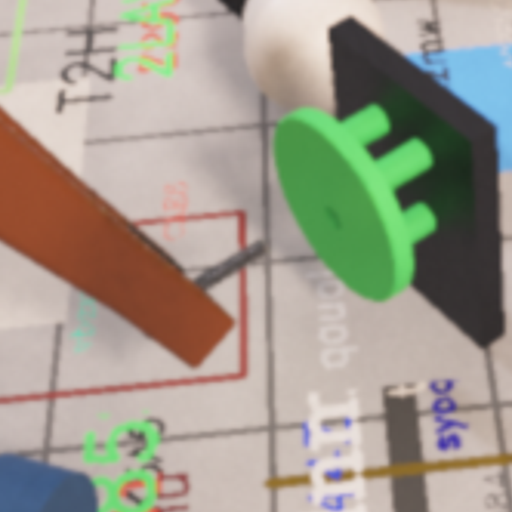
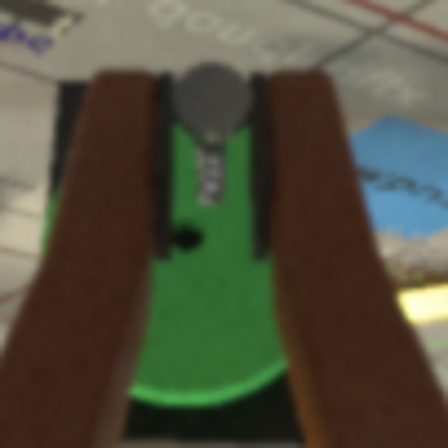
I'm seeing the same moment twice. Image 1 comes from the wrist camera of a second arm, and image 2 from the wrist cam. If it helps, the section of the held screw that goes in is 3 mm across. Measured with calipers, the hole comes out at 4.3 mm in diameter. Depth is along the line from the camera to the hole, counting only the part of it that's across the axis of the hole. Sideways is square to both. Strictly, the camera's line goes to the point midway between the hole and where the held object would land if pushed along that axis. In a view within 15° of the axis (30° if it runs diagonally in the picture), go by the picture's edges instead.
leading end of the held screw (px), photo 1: [264, 246]
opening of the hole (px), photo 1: [333, 218]
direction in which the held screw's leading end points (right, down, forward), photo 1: [0.78, -0.39, 0.48]
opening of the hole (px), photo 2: [187, 234]
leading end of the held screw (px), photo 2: [211, 193]
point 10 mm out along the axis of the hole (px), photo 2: [185, 201]
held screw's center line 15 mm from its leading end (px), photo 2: [211, 133]
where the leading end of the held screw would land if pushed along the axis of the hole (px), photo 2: [210, 232]
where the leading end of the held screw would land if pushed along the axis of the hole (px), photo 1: [323, 211]

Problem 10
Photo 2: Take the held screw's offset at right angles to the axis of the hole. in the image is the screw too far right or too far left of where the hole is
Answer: too far right

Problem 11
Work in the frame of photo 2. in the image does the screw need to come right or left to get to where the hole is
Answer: left

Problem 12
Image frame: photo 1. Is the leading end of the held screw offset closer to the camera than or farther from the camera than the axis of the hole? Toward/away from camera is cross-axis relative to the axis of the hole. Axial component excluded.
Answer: farther
